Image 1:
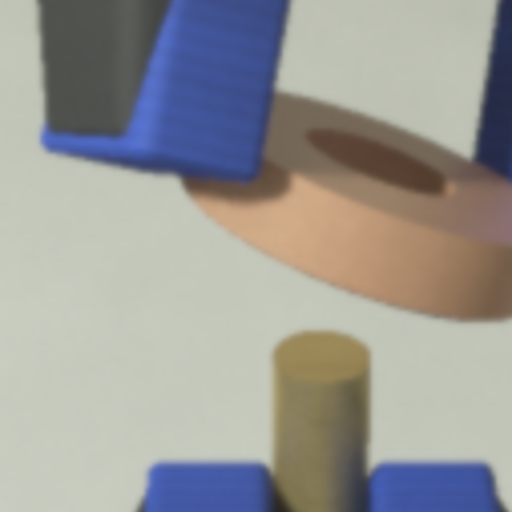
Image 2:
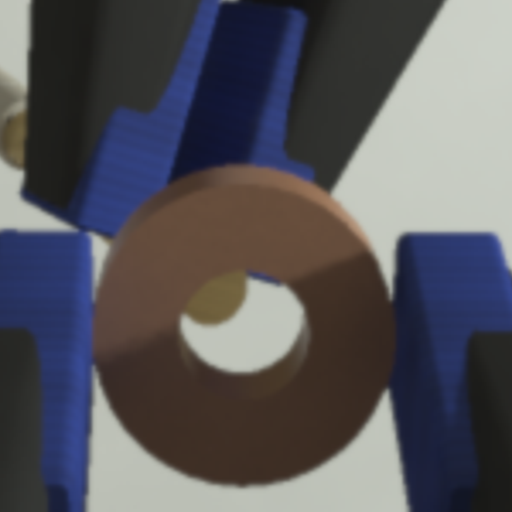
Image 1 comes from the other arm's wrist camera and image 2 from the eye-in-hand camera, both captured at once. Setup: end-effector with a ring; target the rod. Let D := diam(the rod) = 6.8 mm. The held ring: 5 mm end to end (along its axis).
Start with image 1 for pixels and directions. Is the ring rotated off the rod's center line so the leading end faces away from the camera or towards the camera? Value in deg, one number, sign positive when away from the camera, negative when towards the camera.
-11

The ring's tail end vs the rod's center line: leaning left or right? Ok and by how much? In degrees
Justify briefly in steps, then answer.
Leading end at (352, 236)
10 mm back along its center line: (403, 96)
If it were straight, that would be at (354, 96)
The difference has a component of 49.4 px right
At about 15.31 px/mm, that's 49.4 / 15.31 = 3.2 mm
Its tail end leans asin(3.2 / 10) = 19° that way, so its leading end points left
=> right, 19°

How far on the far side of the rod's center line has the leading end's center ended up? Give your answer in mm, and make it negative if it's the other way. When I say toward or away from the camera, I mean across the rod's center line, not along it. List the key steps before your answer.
Image 1: leading end at (352, 236), rod at (321, 355)
Image 2: leading end at (240, 310), rod at (213, 288)
Let g be the gap along the axis, d the offset away from image 1's camera, and s the offset to the right in image 1
s ≈ 1.9 mm
In image 1 it looks 7.7 mm out along the axis: 0.86 g + 0.51 d = 7.7
In image 2 it looks 0.0 mm across the axis (down is positive): 0.96 d + 0.29 s = 0.0
Solving: g = 9.3 mm, d = -0.6 mm
=> -0.6

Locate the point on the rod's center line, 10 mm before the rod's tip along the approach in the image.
(323, 221)

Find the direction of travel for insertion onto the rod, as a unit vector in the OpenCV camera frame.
[0.00, 0.97, 0.26]

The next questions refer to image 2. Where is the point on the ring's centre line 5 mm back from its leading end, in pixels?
(243, 334)

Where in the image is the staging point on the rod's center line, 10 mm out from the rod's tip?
(260, 326)

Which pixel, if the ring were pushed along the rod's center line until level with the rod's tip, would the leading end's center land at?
(198, 275)

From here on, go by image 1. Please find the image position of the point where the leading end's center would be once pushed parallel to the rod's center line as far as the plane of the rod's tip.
(350, 361)
